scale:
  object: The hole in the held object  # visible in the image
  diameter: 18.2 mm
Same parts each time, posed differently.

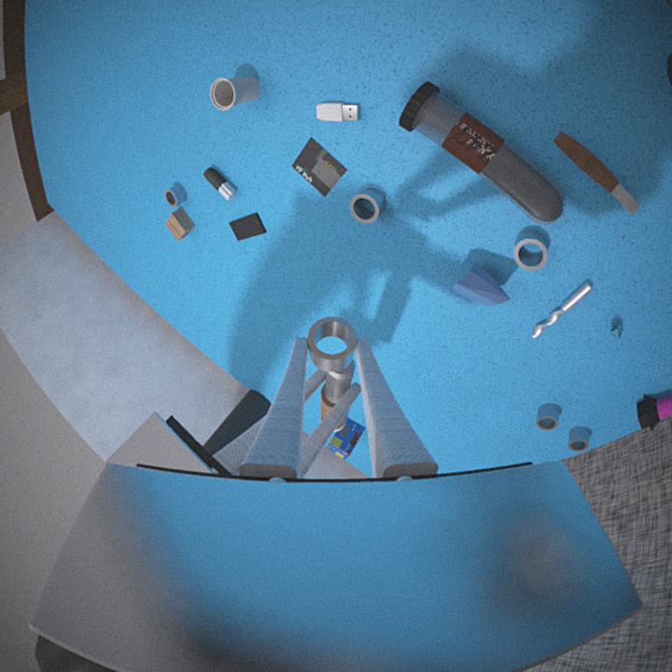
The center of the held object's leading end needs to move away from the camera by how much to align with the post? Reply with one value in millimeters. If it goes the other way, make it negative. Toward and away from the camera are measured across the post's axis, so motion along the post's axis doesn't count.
-2.8
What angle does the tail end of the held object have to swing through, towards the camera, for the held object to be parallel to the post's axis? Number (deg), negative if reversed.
-2
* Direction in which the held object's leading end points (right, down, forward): [-0.03, 0.46, 0.89]

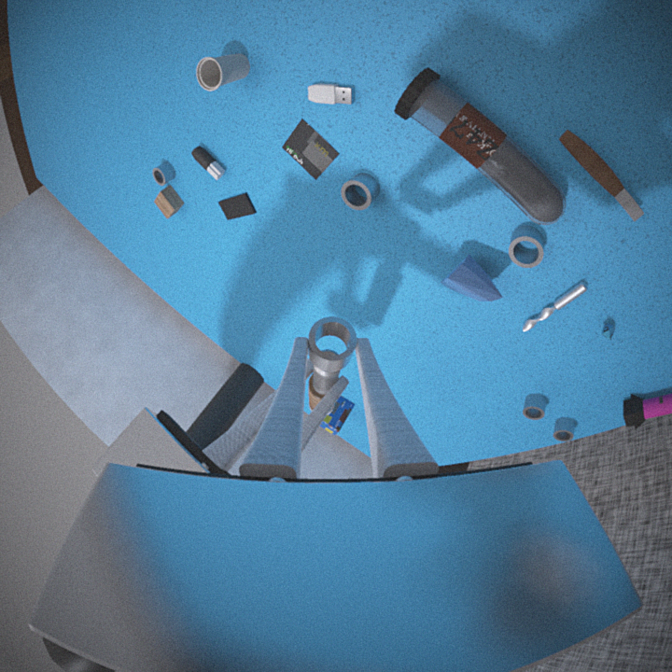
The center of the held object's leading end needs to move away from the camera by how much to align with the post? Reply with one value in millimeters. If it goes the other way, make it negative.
-3.2
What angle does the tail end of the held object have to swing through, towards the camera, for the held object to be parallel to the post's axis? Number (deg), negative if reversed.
2
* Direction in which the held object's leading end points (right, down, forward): [-0.09, 0.42, 0.90]

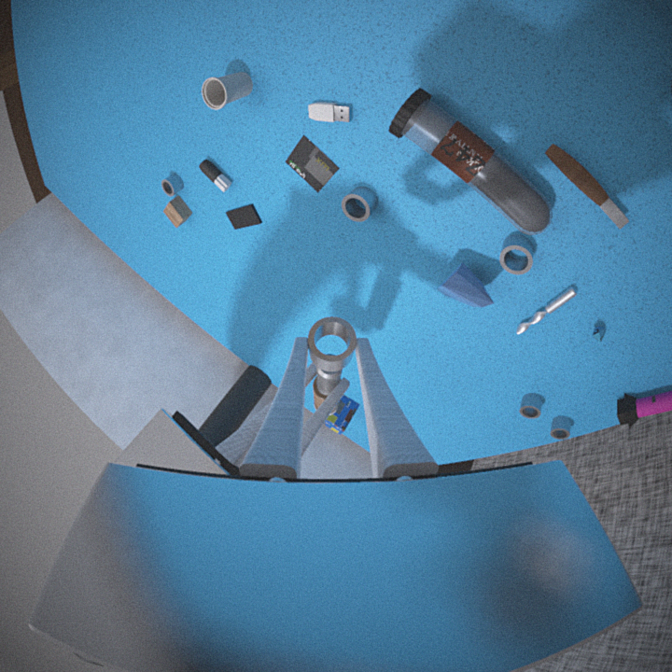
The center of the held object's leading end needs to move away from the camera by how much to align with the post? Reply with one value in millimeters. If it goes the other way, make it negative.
0.0
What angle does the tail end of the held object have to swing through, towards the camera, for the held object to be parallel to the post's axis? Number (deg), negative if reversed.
0
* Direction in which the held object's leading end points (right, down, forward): [-0.04, 0.39, 0.92]

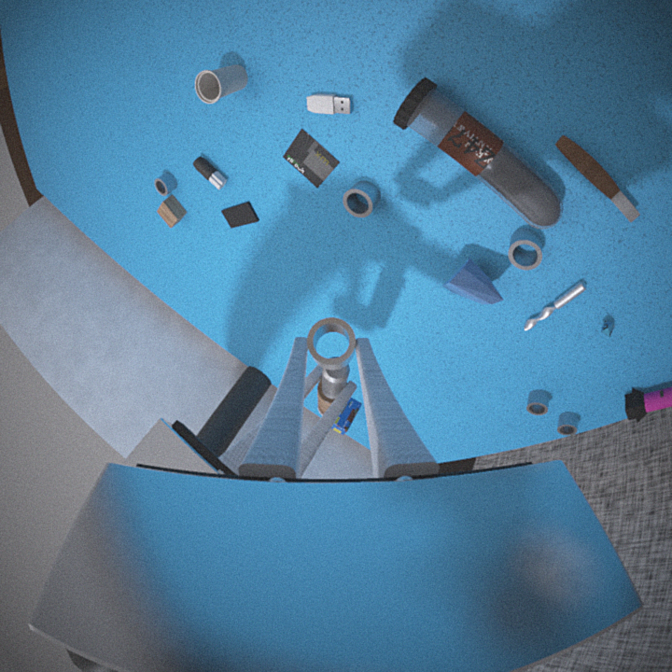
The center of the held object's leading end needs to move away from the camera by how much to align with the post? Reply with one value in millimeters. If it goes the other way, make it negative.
-6.0
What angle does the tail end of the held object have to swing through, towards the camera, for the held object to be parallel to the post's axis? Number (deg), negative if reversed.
-8
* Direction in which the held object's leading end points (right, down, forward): [0.05, 0.26, 0.97]

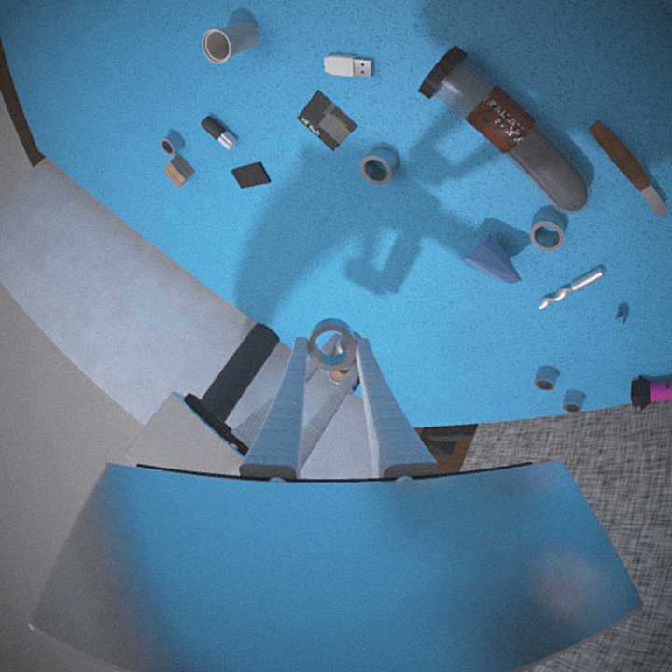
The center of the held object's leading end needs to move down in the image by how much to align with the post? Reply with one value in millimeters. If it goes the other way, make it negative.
-0.4
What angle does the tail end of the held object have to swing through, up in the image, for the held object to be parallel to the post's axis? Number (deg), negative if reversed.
29
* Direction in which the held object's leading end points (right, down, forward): [0.01, -0.25, 0.97]

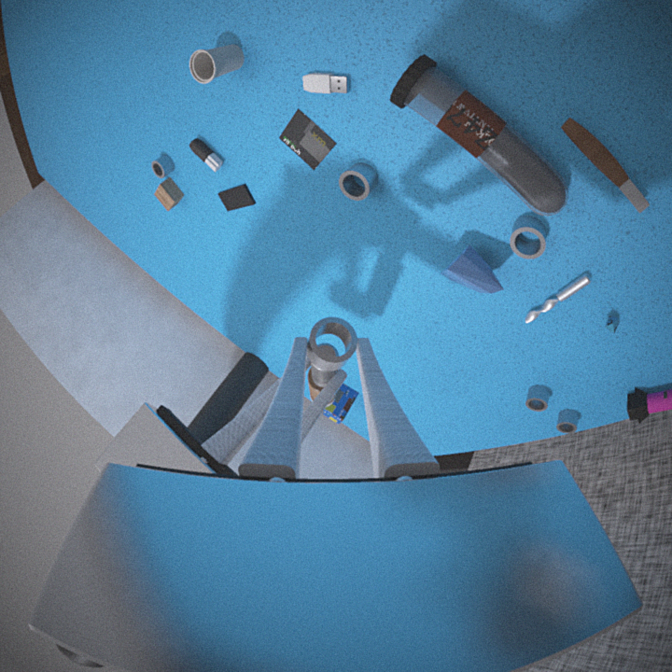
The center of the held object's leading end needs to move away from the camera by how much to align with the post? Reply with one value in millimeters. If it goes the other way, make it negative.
-1.4
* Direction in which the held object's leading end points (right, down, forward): [-0.17, 0.34, 0.92]

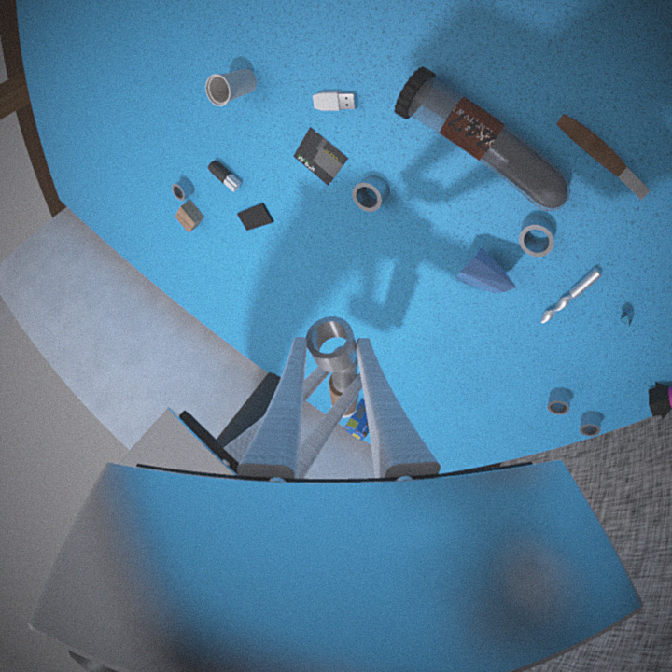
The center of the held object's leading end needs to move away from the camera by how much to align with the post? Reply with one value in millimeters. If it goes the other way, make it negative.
1.5
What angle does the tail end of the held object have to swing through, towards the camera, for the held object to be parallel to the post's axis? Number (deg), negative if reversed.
5
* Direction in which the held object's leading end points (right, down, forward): [0.20, 0.49, 0.85]

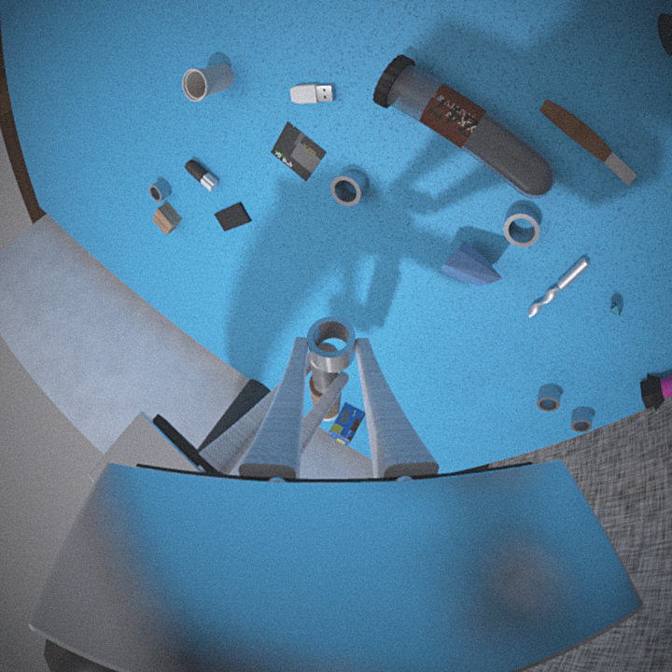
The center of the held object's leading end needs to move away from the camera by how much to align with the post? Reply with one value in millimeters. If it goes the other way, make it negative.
-0.2
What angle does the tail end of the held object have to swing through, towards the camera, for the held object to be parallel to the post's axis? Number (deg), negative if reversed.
6
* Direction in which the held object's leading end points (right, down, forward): [0.05, 0.53, 0.85]
